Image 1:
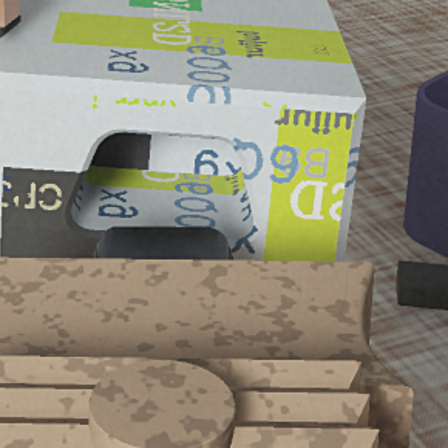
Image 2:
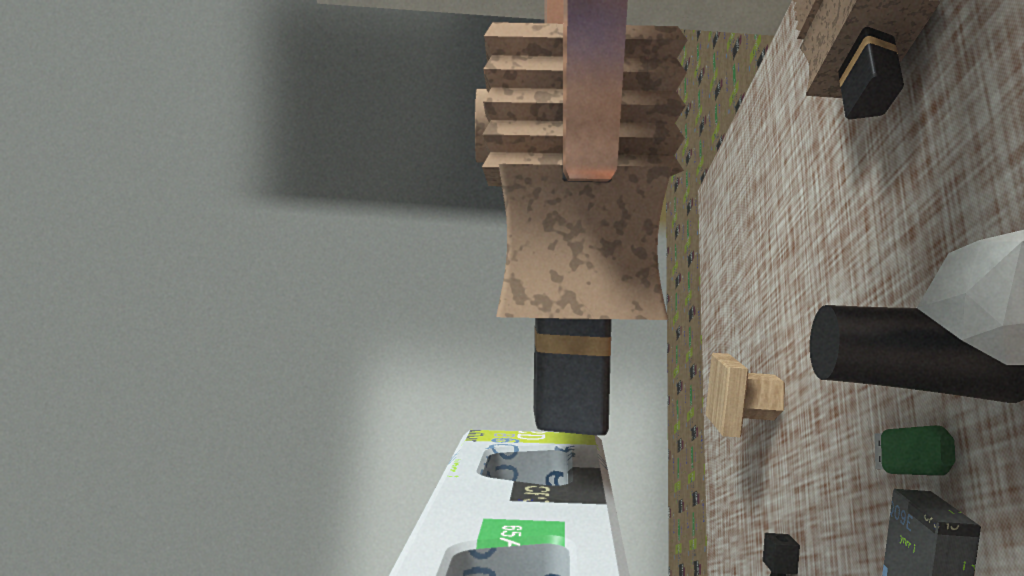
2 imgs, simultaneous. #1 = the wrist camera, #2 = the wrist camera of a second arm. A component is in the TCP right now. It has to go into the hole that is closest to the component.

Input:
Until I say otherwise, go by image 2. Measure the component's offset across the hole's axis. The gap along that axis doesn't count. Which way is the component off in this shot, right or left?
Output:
It's off to the right.
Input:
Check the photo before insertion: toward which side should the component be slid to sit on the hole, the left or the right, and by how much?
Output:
The left, 9 mm
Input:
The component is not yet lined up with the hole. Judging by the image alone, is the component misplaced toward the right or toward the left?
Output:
Toward the right
